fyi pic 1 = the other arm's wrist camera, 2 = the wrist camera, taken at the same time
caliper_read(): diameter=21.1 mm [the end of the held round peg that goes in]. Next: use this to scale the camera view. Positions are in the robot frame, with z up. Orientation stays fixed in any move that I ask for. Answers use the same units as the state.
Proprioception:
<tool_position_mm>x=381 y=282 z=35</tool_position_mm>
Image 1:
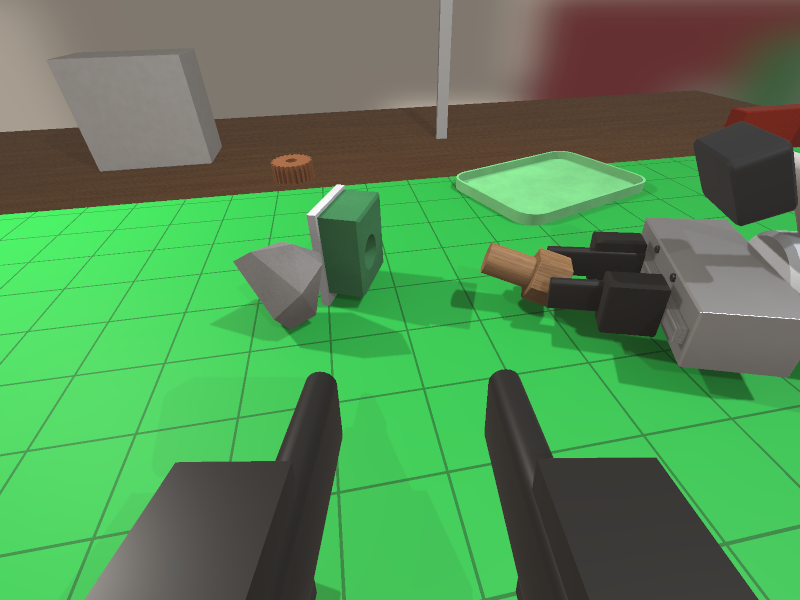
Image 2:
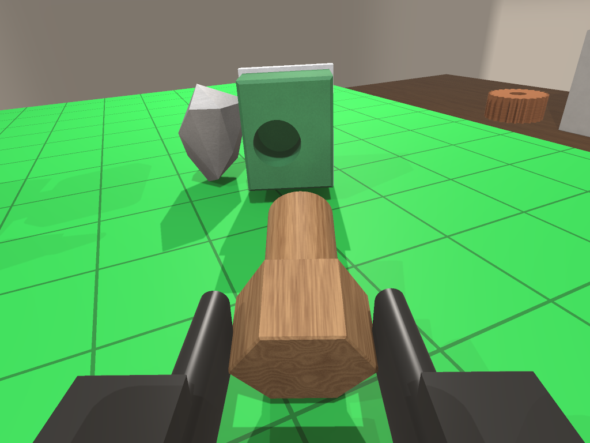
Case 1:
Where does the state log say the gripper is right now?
x=381 y=282 z=35
